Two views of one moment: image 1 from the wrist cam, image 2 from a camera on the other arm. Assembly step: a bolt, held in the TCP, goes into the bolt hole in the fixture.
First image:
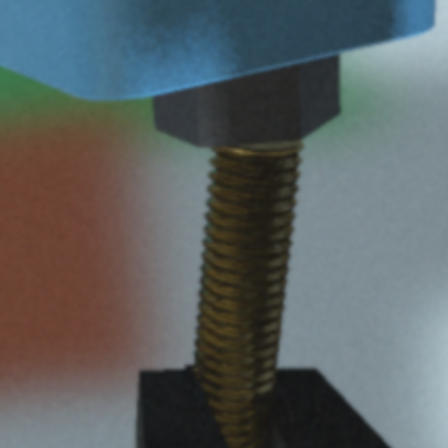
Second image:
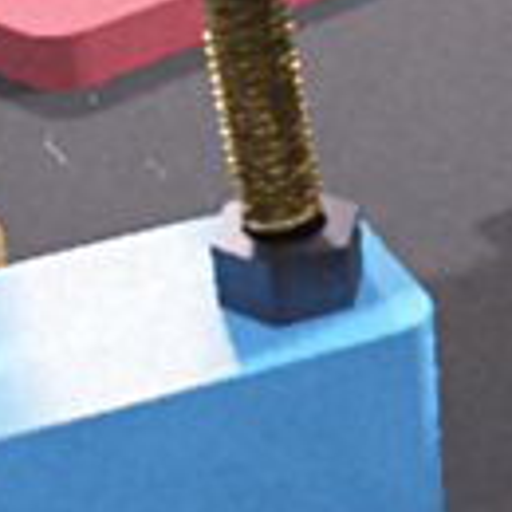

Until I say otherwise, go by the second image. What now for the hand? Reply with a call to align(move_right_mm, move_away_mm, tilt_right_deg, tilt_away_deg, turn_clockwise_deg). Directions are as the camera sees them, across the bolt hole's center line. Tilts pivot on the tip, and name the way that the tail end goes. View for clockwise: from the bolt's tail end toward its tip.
align(0.2, 2.3, 4, -6, 0)
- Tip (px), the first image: (257, 137)
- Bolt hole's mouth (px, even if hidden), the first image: (245, 121)
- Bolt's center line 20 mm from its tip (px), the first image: (243, 279)
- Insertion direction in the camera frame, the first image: [-0.14, -0.93, -0.35]
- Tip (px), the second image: (281, 214)
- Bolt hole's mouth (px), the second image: (284, 223)
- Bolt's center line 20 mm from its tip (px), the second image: (256, 76)
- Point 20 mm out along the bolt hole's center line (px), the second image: (271, 92)
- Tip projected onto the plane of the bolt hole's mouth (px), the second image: (283, 231)
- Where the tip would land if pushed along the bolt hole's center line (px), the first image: (256, 117)
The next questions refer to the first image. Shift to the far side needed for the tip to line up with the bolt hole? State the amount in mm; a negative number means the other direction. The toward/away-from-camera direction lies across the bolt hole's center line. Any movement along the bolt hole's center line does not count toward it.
-1.9
